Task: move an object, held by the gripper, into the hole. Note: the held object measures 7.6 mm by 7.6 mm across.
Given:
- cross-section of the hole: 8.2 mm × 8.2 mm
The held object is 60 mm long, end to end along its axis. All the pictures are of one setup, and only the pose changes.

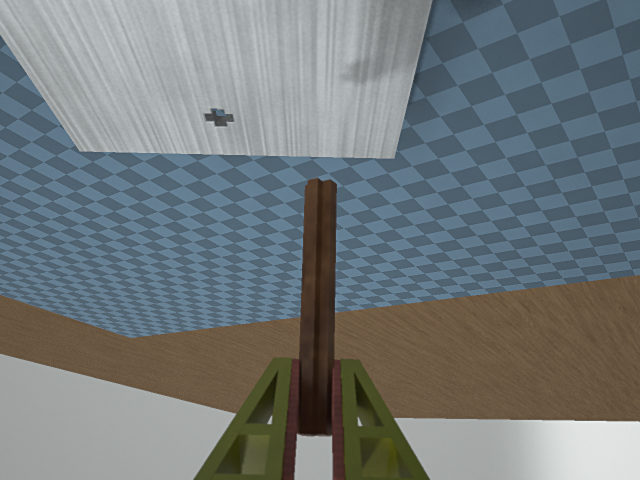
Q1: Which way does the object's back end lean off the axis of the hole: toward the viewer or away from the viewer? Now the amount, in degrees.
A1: 8.1° away
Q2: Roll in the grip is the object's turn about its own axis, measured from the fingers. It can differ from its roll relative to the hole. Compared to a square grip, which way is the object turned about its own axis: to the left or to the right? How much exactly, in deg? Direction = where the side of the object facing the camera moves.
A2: 31.7° left
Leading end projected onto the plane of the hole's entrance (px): (322, 95)
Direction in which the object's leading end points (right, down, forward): [0.02, -0.95, 0.30]

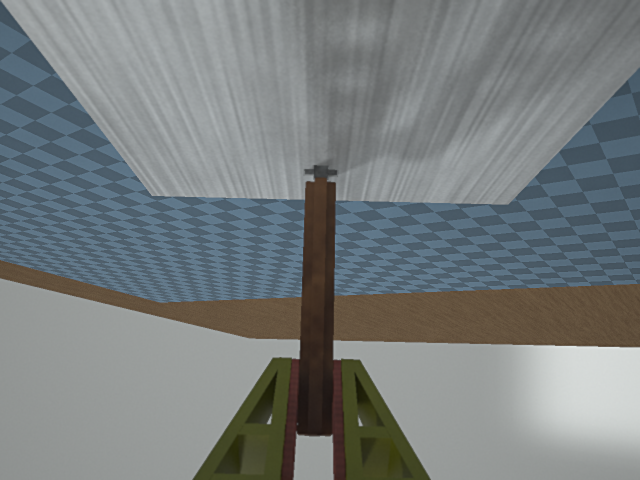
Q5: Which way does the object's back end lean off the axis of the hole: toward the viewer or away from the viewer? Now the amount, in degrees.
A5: 0.0°
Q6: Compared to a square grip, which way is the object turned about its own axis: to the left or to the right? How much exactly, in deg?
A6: 0.0°
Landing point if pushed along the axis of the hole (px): (320, 172)
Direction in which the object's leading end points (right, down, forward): [0.02, -0.95, 0.30]

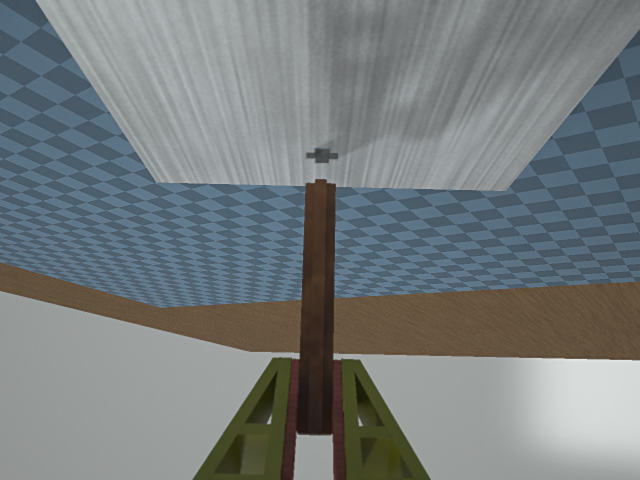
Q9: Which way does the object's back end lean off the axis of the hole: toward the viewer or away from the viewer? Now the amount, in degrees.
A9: 0.0°
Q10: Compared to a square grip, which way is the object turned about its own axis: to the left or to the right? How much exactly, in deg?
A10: 0.0°
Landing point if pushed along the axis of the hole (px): (321, 156)
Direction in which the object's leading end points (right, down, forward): [0.02, -0.95, 0.33]
